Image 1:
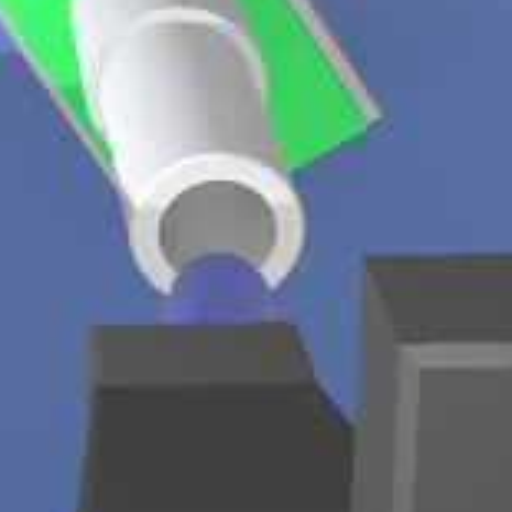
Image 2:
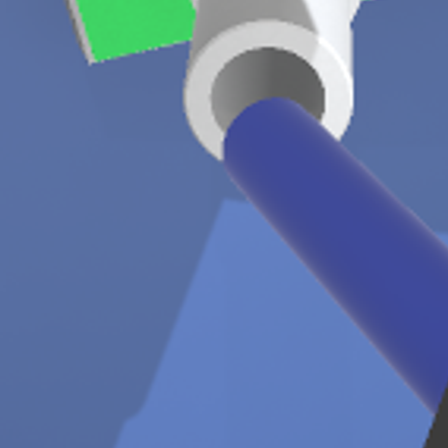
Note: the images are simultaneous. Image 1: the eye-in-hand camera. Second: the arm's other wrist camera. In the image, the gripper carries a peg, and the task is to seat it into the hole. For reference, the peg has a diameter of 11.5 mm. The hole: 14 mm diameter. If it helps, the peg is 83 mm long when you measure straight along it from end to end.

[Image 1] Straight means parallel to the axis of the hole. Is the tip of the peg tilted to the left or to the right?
The tip is tilted to the right.
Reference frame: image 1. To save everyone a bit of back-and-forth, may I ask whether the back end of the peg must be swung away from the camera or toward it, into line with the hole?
Away
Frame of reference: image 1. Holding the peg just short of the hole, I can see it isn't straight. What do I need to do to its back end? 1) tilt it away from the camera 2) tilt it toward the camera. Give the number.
1
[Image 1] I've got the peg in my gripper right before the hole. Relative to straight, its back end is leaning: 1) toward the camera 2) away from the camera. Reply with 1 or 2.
1
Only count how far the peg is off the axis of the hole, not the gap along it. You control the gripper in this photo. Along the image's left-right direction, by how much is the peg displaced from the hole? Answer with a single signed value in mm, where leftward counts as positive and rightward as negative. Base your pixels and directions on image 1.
+1.9 mm
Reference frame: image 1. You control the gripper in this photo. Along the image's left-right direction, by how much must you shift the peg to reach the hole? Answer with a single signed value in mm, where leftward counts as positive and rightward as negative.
-1.9 mm
